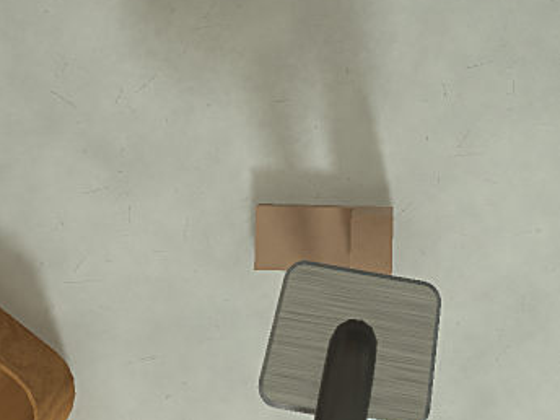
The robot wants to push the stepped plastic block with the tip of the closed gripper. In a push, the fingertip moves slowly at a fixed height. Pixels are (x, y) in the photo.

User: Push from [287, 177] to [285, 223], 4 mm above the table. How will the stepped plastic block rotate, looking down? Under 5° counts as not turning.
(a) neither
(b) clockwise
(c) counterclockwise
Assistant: c
